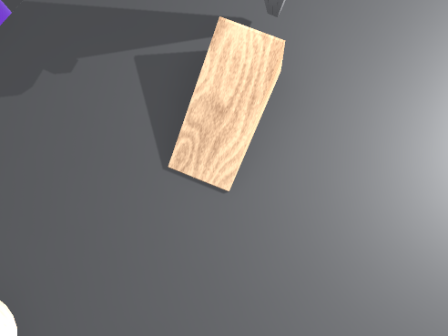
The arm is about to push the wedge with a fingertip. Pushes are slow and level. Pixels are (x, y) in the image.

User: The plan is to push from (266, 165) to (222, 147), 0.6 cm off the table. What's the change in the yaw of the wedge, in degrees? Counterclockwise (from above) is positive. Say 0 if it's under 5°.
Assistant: -20
